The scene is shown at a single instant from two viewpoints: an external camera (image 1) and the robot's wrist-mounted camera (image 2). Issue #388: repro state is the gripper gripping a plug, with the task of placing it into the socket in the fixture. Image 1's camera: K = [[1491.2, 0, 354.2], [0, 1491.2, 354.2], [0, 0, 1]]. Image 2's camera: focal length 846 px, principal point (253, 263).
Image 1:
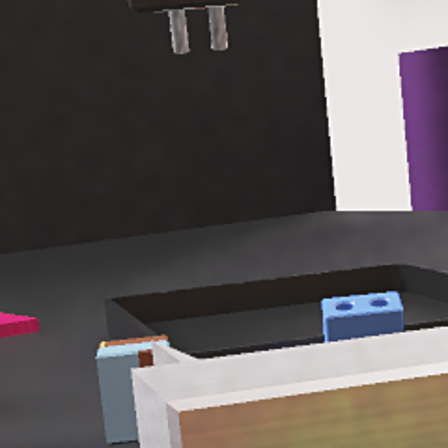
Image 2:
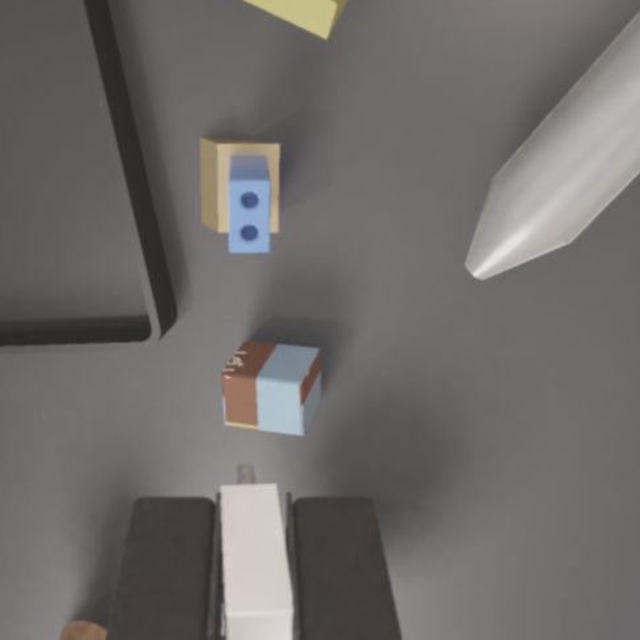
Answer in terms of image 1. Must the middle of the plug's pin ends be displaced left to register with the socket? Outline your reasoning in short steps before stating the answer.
Tip at (200, 49), socket at (362, 303)
Gap along the axis ≈ 61.2 mm
Pushed straight in, it lands at (230, 313)
Its miss has a component of 132.3 px left
Scale that way ≈ 4.42 px/mm
Offset = 132.3 / 4.42 = 29.9 mm
=> no
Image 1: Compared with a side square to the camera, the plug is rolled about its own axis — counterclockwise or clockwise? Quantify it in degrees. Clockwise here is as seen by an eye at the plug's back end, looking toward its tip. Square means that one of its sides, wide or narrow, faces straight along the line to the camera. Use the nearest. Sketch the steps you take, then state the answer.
Across its tip, its midline runs from (174, 52) to (227, 47)
Square to the camera, that would run from (174, 52) to (227, 47)
So it's rolled about 0°
=> 0°
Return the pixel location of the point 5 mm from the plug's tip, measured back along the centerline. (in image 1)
(198, 26)
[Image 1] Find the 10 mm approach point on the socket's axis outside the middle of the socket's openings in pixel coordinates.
(359, 263)
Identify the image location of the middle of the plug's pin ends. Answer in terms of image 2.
(245, 488)
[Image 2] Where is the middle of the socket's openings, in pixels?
(249, 217)
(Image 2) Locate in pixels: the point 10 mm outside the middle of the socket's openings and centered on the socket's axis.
(250, 232)
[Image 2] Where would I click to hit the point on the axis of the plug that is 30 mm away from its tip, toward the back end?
(256, 617)
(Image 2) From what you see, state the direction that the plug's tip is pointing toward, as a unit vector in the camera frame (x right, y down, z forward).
[-0.06, -0.38, 0.92]
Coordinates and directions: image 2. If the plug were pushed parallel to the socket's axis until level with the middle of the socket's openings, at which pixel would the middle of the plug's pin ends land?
(242, 333)
